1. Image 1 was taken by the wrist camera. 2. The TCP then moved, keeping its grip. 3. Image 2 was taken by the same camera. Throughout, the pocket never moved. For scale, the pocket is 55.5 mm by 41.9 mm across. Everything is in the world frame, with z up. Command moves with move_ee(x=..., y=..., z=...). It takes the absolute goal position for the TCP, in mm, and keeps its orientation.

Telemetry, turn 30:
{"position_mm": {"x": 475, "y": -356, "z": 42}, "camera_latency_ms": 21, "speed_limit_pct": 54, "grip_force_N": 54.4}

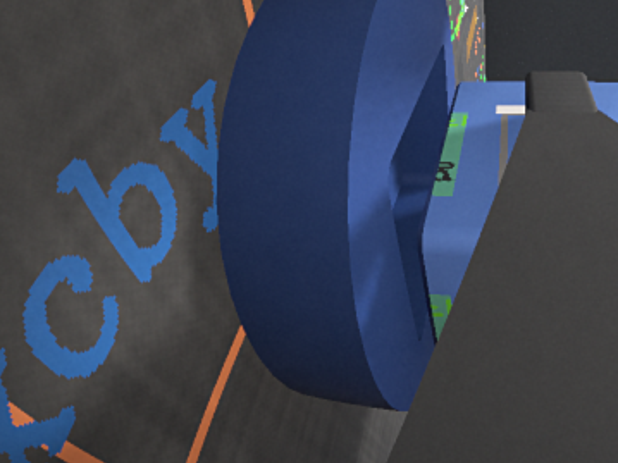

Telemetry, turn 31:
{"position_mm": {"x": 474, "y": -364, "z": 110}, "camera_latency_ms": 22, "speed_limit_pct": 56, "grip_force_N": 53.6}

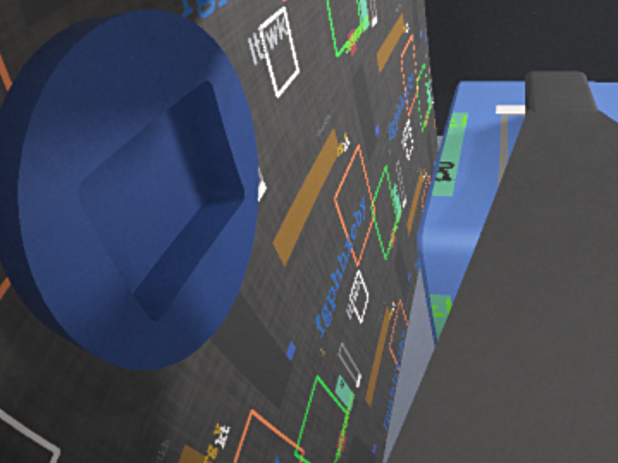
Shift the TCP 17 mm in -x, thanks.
move_ee(x=457, y=-364, z=110)
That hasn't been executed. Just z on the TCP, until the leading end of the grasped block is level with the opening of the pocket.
move_ee(x=474, y=-364, z=38)
